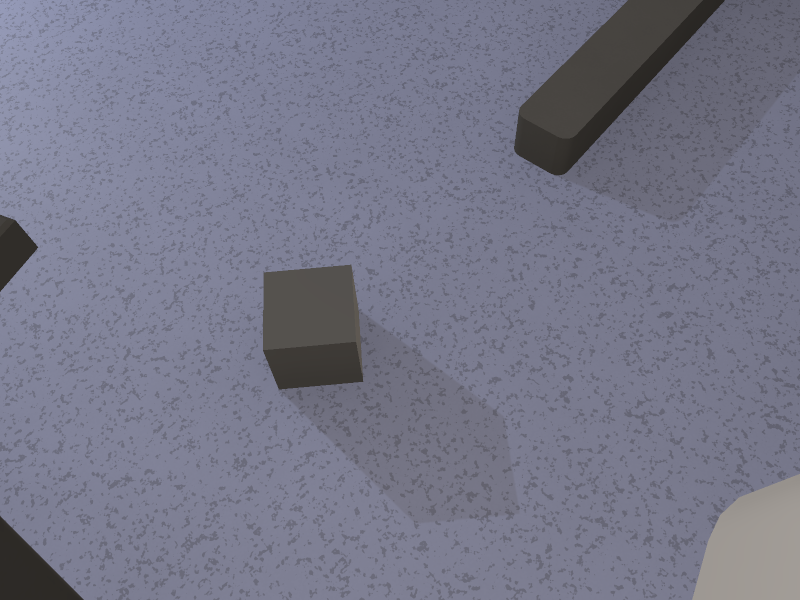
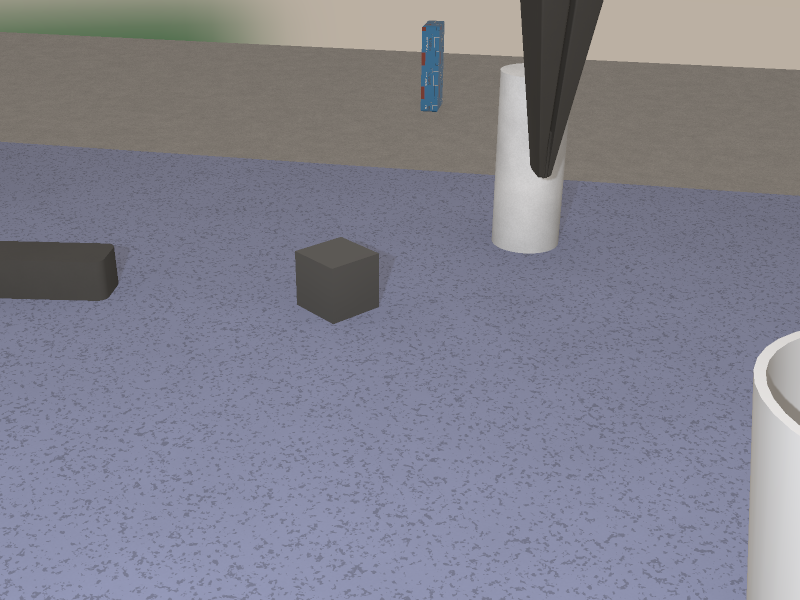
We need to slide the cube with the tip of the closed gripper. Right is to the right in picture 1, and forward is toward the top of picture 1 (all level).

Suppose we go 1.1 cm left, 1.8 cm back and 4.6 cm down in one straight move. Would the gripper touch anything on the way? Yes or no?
No
